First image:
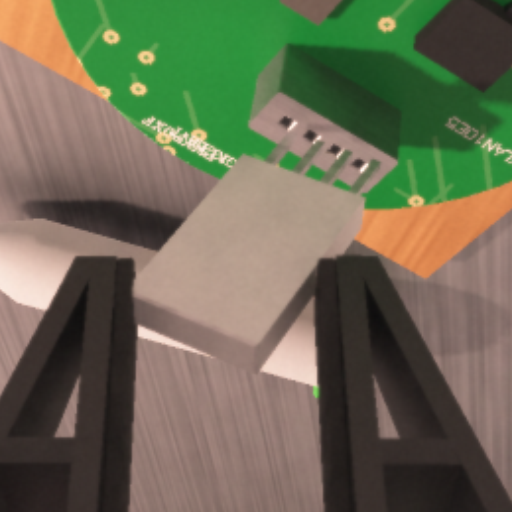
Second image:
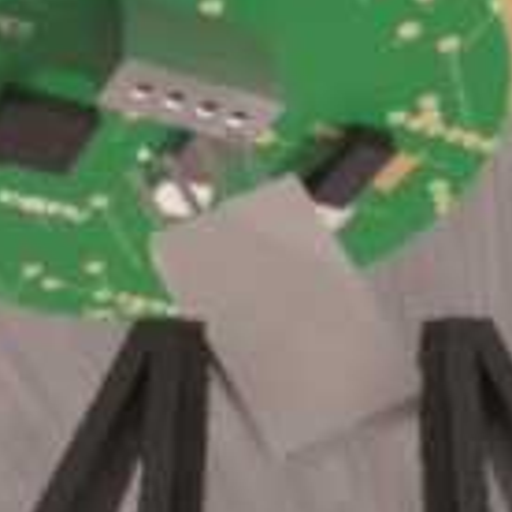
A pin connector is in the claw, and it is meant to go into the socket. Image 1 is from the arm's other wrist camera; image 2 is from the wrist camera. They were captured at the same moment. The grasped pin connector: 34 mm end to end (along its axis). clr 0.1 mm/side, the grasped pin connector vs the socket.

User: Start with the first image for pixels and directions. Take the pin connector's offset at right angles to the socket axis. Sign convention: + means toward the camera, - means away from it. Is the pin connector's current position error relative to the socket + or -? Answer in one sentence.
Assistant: The error is +.
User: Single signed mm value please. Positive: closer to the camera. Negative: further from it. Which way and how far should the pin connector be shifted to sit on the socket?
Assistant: -2.5
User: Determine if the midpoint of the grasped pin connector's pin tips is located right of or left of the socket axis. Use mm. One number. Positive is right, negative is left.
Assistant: 1.3
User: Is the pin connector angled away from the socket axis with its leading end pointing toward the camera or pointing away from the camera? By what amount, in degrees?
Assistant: 3° away
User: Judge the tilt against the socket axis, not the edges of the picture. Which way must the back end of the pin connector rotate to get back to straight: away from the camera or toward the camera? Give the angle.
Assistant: Away from the camera, 3°
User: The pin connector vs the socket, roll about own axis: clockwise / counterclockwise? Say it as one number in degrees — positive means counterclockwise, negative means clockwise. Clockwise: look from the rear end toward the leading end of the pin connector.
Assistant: 32
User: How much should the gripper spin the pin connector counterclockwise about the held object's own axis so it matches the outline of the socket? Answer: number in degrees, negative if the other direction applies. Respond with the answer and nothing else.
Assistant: -32
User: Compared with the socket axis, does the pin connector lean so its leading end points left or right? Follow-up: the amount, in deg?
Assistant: 21° right
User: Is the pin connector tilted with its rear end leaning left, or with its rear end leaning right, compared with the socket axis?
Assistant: Left
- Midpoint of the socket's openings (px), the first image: [323, 144]
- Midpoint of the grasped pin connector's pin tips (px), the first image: [334, 149]
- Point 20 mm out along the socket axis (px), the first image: [307, 266]
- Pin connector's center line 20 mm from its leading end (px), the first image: [253, 251]
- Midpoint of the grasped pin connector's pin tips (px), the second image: [182, 150]
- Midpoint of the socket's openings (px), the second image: [191, 104]
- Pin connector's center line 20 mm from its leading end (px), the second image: [280, 313]
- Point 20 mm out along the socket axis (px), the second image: [213, 277]
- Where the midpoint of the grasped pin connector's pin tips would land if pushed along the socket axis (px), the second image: [178, 122]
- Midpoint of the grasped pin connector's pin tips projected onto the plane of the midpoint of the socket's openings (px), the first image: [336, 129]
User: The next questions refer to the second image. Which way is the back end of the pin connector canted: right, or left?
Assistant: It's canted right.
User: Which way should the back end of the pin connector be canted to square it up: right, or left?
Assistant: It should be canted left.
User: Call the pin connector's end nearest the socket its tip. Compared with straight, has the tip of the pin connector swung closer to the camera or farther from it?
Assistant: closer
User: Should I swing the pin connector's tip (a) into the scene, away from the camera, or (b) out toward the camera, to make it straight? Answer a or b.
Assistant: a
